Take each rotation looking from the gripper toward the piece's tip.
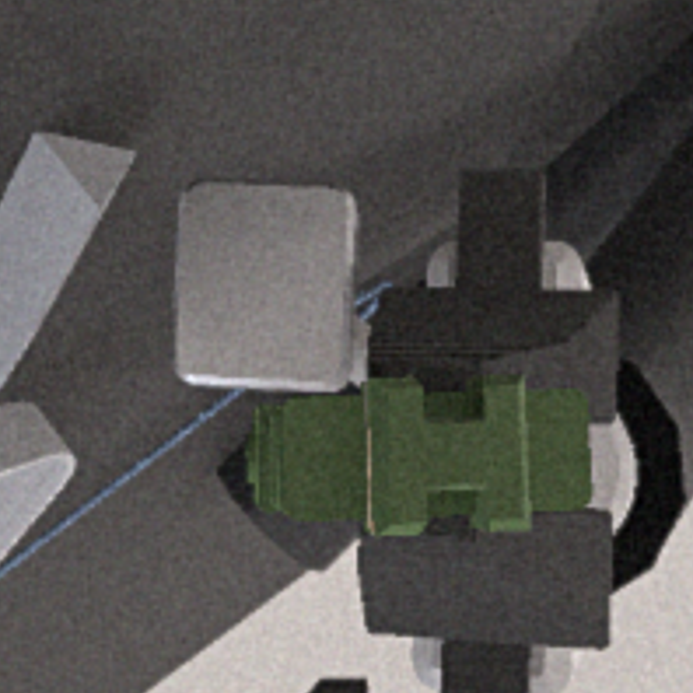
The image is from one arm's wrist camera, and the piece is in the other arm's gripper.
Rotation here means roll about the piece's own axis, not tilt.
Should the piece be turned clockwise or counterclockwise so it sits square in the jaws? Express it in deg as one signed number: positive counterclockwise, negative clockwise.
4.7
